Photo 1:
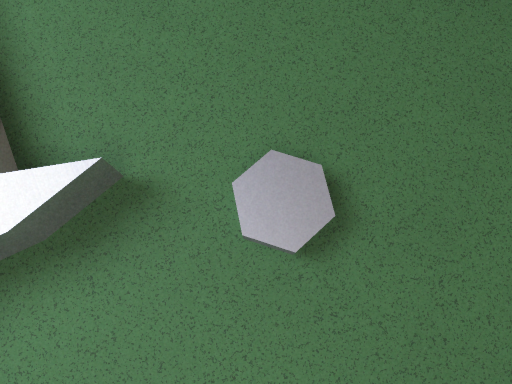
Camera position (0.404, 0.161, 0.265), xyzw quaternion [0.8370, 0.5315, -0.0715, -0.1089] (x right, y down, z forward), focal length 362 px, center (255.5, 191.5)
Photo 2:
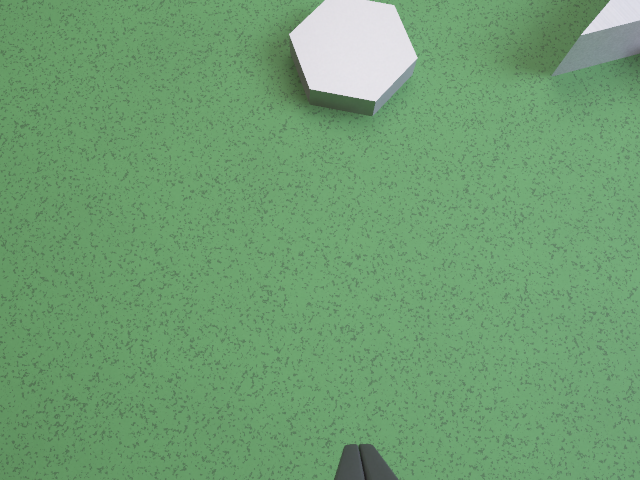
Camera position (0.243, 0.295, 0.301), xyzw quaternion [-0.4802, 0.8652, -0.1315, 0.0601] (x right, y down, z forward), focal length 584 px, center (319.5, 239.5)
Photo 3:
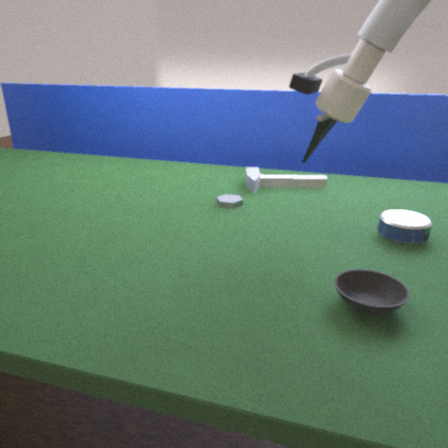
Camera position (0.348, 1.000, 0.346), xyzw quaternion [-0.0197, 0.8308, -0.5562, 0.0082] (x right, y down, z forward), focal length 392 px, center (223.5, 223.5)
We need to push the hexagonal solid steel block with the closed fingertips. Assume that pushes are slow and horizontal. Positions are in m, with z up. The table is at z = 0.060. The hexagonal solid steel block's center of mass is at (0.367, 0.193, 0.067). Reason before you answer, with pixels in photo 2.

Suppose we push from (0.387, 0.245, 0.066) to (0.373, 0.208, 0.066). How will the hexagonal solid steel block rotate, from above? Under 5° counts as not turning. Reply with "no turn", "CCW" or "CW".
Center of mass: (352, 54)
Path: (232, 75) to (318, 61)
The line of the push goes through the center of mass.
That leaves almost no lever to turn it.
Answer: no turn
